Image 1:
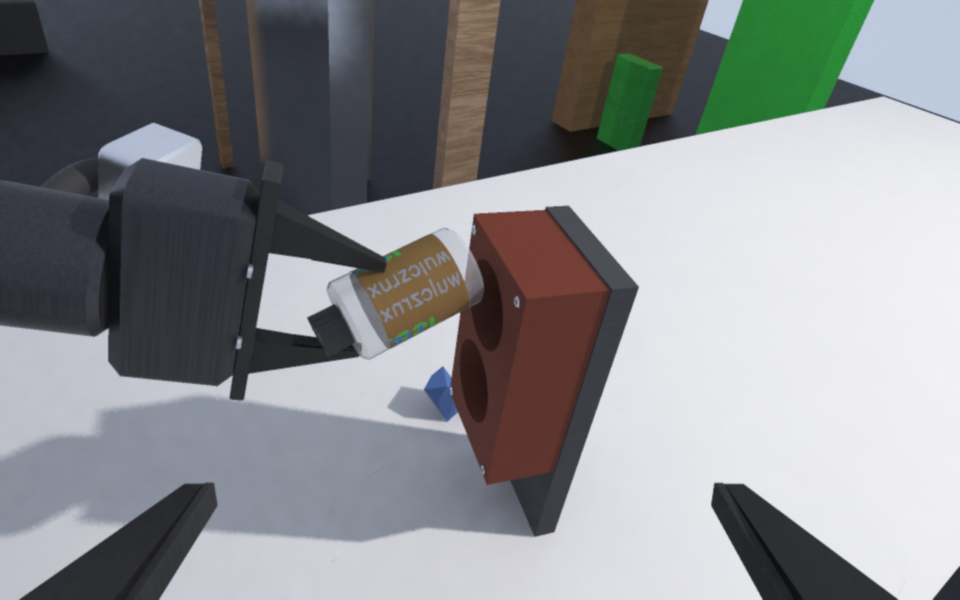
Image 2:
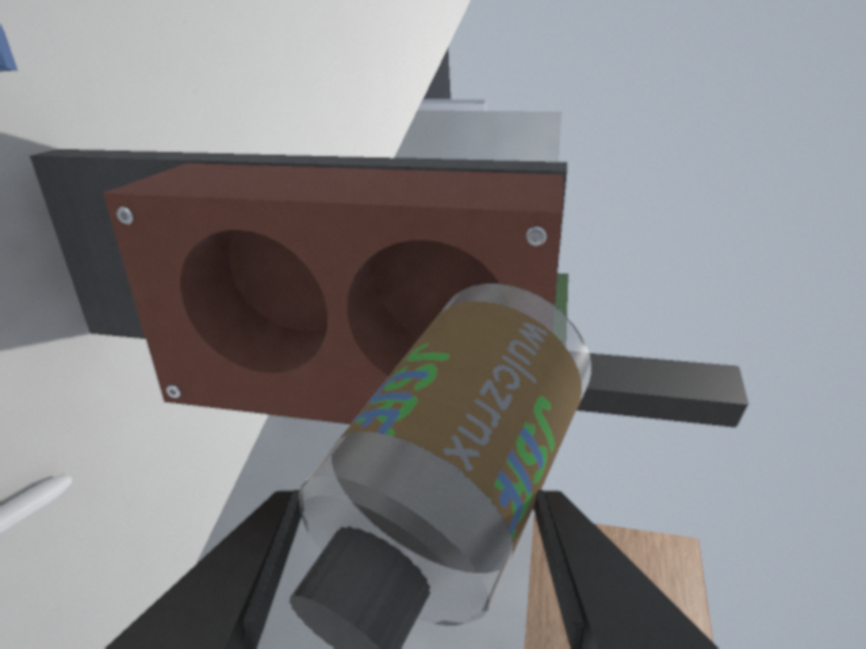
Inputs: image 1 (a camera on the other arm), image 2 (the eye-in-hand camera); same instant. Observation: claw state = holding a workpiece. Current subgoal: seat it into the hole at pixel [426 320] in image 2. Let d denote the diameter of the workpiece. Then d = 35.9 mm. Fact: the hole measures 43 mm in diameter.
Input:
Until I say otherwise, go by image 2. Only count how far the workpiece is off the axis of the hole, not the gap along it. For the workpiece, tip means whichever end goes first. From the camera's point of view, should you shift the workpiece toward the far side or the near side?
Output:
The far side

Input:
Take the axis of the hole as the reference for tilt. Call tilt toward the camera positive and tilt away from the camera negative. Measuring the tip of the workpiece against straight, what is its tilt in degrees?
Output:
+16°

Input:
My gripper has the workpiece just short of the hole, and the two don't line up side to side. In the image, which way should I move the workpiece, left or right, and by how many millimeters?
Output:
Left, 22.0 mm

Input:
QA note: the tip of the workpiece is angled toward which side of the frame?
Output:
Right
